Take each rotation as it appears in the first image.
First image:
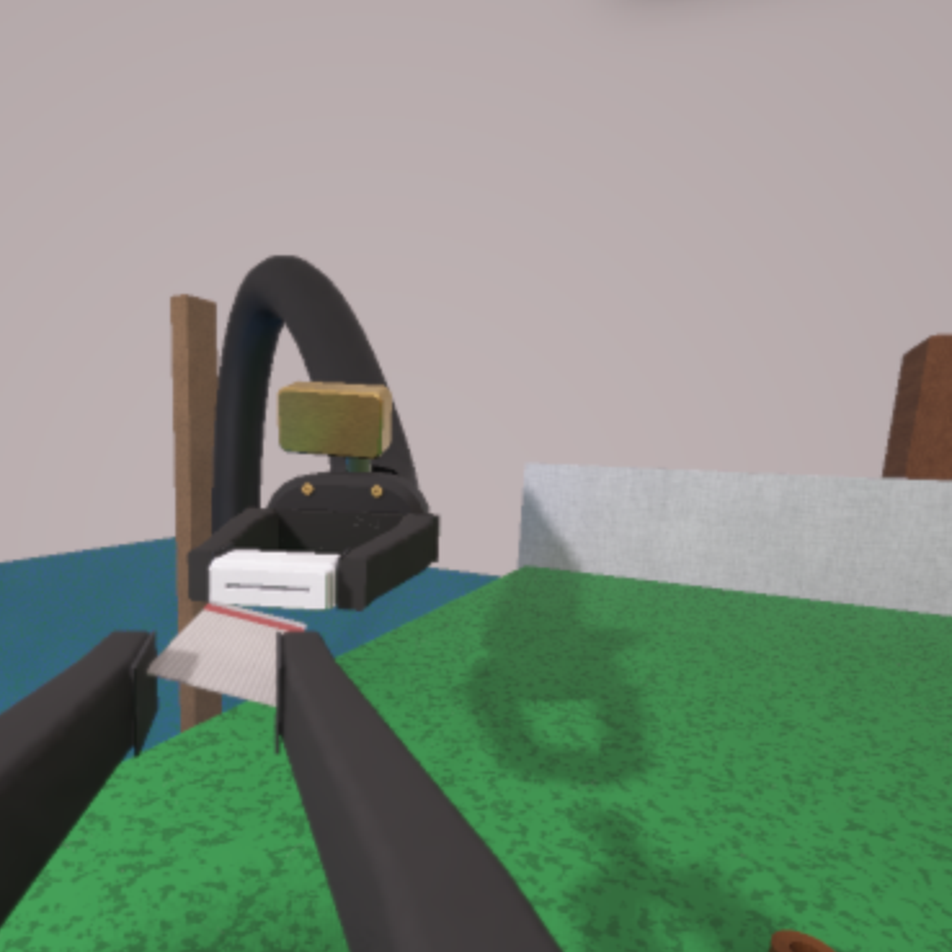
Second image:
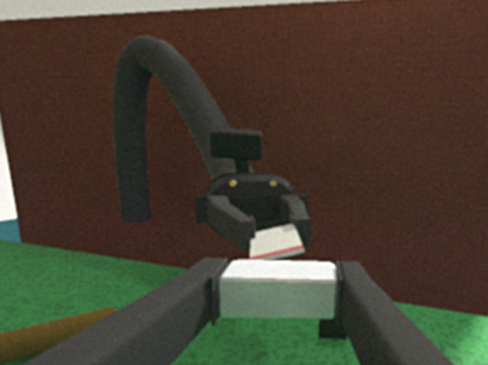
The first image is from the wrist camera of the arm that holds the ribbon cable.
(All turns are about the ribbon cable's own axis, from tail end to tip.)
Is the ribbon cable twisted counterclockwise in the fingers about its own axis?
no
